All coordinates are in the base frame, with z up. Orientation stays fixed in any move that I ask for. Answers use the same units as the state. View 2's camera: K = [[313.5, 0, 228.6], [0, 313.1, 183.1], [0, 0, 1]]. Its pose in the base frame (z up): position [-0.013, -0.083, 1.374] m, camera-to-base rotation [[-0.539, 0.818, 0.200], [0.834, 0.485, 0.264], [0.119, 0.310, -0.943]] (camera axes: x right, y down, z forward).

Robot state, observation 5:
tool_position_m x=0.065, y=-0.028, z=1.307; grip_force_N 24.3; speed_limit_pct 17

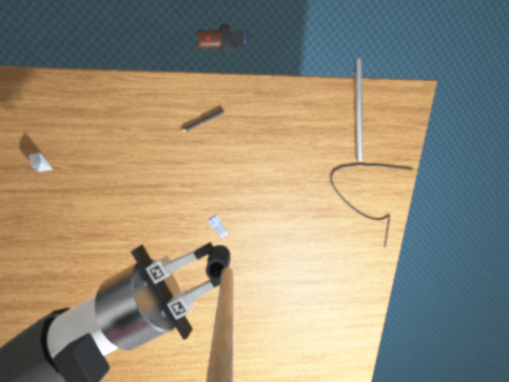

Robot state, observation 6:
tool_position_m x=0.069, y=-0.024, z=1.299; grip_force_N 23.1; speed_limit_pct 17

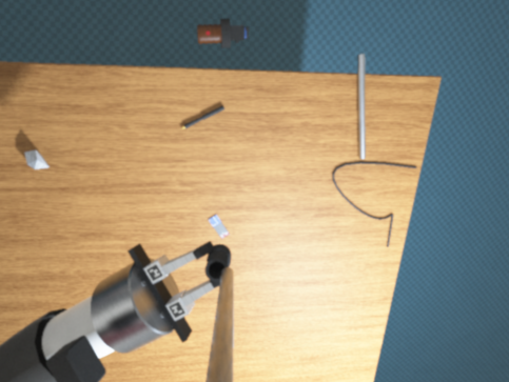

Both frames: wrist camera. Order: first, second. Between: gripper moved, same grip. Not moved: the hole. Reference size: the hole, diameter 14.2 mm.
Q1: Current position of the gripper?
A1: x=0.069, y=-0.024, z=1.299

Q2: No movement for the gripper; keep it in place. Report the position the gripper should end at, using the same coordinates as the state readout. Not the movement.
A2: x=0.069, y=-0.024, z=1.299
